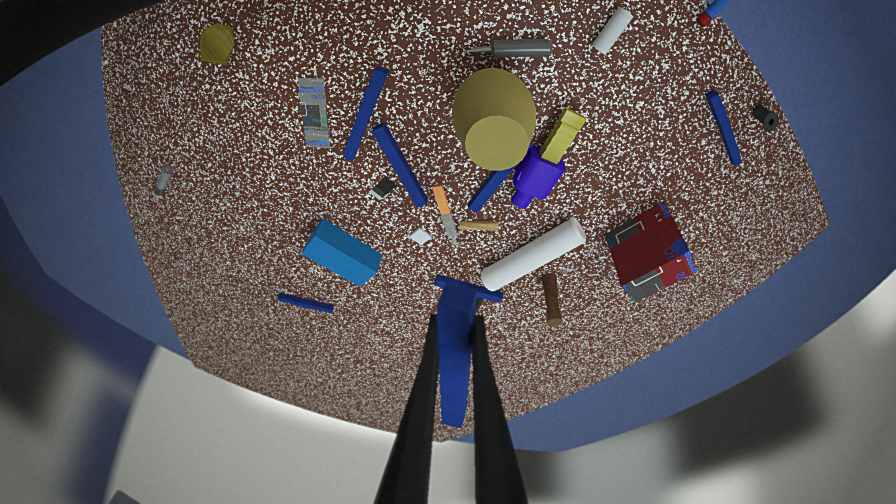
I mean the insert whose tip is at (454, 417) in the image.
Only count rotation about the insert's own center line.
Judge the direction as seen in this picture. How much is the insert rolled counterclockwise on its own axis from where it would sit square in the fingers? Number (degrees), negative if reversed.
-14

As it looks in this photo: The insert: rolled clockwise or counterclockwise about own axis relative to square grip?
clockwise
